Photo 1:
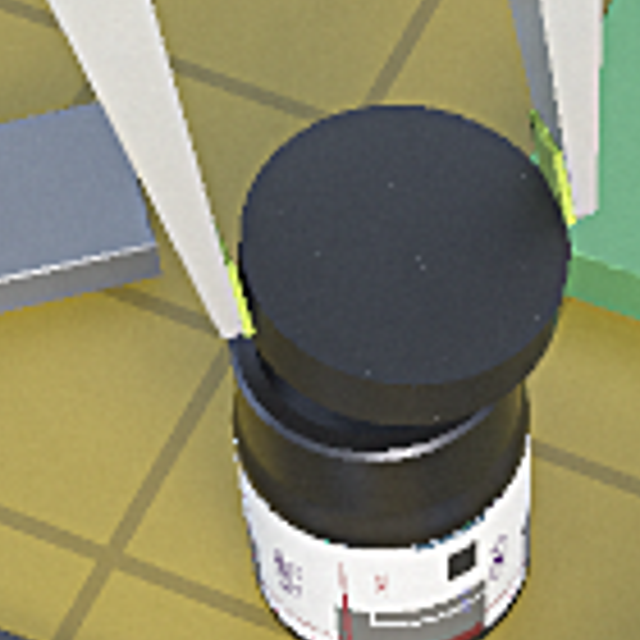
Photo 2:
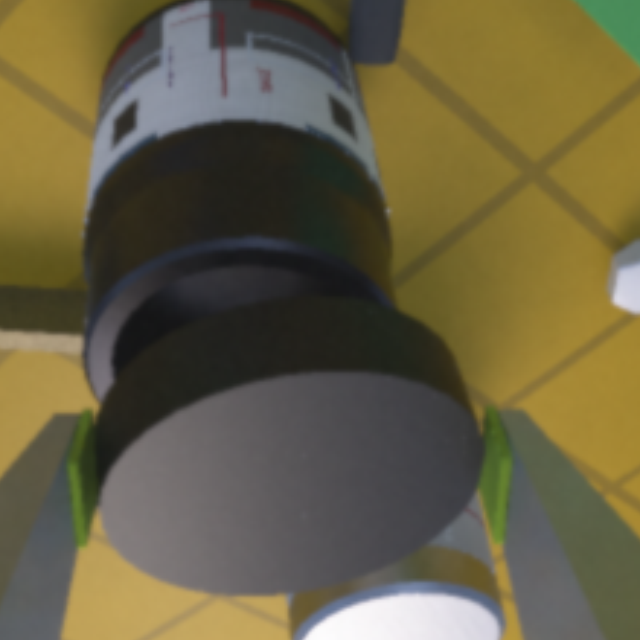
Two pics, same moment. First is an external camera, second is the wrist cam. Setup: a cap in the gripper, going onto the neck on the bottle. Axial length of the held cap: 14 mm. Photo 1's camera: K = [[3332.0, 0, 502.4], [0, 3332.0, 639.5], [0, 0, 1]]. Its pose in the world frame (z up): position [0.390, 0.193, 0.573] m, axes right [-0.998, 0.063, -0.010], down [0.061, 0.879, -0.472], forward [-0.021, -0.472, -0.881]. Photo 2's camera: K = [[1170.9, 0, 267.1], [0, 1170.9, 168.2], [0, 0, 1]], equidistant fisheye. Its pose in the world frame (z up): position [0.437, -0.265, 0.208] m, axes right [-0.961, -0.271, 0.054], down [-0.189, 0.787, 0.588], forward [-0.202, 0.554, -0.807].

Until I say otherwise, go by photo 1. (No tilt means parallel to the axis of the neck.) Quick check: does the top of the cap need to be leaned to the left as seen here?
Yes.
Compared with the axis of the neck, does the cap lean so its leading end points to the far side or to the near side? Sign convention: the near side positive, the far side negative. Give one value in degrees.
-2
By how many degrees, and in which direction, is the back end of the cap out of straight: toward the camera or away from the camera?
2°, toward the camera
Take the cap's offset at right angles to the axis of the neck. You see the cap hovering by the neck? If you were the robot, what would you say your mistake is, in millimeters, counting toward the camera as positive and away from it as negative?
-1 mm
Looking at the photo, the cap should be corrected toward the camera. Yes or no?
Yes
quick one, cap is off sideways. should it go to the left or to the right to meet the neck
to the left
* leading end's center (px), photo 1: [399, 285]
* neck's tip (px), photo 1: [374, 333]
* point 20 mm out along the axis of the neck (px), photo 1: [369, 268]
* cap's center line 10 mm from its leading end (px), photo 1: [404, 254]
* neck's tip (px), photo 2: [243, 366]
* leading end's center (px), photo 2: [281, 424]
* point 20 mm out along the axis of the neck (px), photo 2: [249, 462]
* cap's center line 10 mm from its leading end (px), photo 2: [291, 477]
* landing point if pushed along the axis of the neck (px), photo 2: [276, 365]
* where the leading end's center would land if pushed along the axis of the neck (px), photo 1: [402, 325]
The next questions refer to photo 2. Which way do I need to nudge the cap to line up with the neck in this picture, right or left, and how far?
Left, 5 mm
